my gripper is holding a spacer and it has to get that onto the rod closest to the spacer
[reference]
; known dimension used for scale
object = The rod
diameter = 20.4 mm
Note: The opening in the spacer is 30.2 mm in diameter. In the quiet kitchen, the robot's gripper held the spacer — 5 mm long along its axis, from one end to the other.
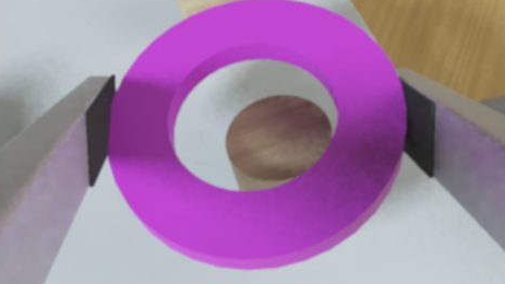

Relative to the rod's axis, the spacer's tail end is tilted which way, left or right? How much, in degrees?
Right, 1°
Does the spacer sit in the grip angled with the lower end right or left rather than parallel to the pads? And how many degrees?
Right, 10°
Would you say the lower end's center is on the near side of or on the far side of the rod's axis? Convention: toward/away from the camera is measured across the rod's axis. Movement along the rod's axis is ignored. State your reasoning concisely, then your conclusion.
Lower end at [255, 126], rod at [277, 135]
Gap along the axis ≈ 5.6 mm
Pushed straight on, it lands at [260, 145]
Its miss has a component of 4.9 px to the near side
Scale that way ≈ 4.18 px/mm
Offset = 4.9 / 4.18 = 1.2 mm
Final answer: Near side
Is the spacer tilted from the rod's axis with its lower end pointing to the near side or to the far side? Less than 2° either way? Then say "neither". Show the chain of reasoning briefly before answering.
If it were straight, the spacer would be seen about 40° from end-on
It's seen about 31° from end-on
Its tail end leans 40 - 31 = 9° to the near side, so its lower end points to the far side
Final answer: Far side
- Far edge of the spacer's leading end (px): [228, 19]
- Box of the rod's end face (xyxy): [225, 94, 332, 180]
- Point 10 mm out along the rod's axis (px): [269, 101]
